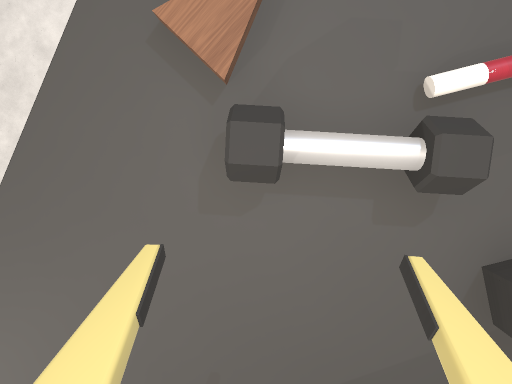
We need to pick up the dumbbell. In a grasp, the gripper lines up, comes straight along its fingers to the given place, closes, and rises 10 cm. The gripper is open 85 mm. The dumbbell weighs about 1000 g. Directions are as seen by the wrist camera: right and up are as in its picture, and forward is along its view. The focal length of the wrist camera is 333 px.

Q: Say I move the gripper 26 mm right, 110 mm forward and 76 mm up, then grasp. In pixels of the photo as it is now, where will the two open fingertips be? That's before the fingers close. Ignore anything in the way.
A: (246, 112) and (369, 117)

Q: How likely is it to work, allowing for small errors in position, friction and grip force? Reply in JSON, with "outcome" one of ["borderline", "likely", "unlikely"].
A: {"outcome": "unlikely"}
